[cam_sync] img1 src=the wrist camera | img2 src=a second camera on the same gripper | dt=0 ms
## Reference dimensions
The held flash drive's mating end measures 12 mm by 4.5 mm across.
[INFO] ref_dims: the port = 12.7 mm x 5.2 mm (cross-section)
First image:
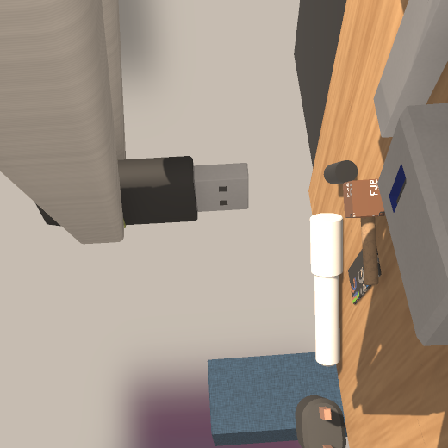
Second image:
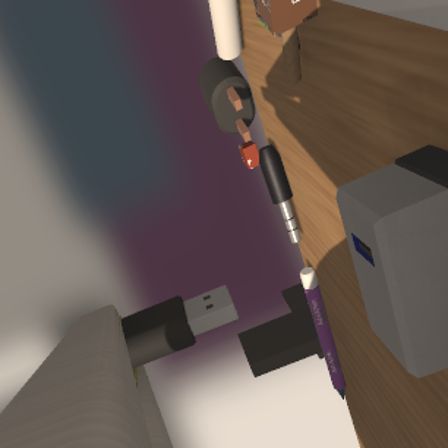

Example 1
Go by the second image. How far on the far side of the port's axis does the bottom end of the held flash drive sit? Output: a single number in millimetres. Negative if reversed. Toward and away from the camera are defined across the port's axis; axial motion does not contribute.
-3.0
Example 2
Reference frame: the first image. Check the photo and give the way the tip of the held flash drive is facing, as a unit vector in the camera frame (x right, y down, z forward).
[1.00, -0.06, -0.01]
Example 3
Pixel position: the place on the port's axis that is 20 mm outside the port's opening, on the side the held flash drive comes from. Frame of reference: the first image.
(310, 195)
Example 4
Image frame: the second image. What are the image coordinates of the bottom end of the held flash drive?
(232, 301)
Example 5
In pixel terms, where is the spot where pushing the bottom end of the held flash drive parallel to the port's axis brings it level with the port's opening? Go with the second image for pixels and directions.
(364, 245)
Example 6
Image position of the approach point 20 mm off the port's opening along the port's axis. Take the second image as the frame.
(285, 281)
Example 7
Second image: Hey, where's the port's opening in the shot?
(362, 249)
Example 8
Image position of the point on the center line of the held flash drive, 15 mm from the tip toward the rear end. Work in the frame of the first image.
(181, 190)
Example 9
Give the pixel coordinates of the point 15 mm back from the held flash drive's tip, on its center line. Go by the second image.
(177, 322)
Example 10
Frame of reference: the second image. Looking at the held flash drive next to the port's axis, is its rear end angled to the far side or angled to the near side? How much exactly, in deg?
0.4° to the near side
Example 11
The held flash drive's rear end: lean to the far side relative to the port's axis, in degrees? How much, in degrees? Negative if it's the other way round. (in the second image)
-0.4
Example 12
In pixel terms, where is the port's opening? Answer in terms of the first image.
(397, 188)
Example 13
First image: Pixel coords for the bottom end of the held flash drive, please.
(247, 186)
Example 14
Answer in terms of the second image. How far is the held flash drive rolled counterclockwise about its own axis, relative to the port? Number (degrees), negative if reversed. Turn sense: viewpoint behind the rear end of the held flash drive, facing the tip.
0.0
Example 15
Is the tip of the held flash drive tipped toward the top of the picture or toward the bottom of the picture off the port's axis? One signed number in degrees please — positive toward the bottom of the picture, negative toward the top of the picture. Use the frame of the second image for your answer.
1.0
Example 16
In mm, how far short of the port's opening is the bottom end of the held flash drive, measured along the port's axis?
34.2 mm
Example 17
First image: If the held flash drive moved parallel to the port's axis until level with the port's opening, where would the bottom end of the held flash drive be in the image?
(398, 175)
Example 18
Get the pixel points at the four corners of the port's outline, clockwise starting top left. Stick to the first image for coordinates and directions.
(401, 162), (406, 181), (393, 213), (388, 195)
